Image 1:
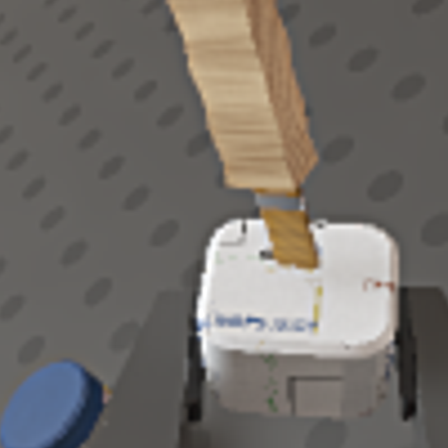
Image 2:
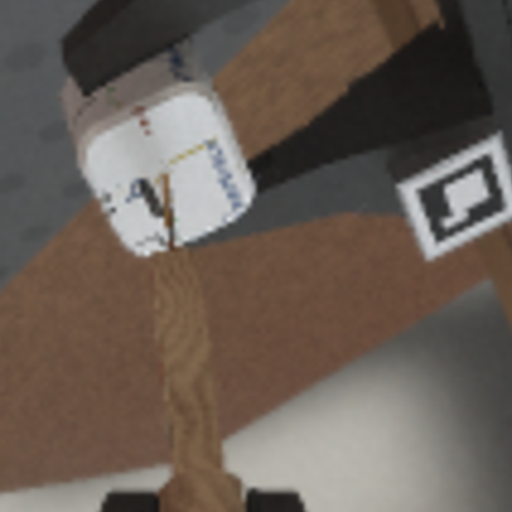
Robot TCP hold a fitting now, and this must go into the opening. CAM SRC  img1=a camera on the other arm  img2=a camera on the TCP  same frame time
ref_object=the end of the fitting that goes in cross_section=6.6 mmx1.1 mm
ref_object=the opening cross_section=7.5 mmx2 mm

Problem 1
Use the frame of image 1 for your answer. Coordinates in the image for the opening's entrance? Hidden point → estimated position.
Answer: (288, 255)
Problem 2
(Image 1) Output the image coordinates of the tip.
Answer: (299, 265)
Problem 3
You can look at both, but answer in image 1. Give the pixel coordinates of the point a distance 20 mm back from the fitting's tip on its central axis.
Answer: (261, 131)
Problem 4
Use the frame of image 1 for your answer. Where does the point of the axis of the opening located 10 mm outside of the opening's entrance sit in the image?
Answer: (286, 203)
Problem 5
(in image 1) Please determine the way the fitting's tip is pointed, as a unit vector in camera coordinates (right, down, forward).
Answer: [0.21, 0.75, 0.62]
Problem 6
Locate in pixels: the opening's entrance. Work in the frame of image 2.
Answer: (151, 199)
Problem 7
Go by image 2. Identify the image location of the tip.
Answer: (165, 188)
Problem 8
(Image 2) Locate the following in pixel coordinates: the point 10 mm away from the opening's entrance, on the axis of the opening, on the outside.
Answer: (166, 240)
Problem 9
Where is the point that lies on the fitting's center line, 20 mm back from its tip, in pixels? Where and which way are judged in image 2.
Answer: (178, 305)
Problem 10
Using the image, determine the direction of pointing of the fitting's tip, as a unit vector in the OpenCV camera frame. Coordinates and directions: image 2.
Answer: [-0.11, -0.93, 0.35]
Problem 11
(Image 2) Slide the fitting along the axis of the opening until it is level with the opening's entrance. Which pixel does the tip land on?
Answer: (163, 183)
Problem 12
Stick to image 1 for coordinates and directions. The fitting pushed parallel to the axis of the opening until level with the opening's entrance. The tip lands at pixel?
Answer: (299, 271)
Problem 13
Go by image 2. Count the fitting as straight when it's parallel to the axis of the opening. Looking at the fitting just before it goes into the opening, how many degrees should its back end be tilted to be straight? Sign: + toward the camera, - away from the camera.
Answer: +14.8°
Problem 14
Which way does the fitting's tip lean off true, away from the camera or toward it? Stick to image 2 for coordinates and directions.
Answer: Toward
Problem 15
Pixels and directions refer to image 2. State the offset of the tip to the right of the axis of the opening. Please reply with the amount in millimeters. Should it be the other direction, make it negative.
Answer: 2.4
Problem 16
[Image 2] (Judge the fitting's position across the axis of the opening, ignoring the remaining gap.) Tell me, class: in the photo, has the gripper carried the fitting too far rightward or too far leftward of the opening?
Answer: It has carried it too far rightward.
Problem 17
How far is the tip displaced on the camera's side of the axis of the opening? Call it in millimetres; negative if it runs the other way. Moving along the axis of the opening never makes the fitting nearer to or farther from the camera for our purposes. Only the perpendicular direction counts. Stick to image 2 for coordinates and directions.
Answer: 2.0
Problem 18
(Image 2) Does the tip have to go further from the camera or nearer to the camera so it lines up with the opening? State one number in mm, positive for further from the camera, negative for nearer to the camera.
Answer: 2.0
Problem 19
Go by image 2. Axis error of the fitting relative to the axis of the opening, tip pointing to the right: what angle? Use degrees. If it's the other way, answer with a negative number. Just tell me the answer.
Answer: 10.9
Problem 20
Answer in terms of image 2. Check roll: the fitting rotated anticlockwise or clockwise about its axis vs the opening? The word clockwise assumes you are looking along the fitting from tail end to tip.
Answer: Clockwise
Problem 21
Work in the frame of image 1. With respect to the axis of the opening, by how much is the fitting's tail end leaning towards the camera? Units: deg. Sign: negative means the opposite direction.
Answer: -14.1
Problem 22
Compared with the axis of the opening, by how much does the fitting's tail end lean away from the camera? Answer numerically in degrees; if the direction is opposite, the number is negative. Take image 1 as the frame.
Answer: 14.1
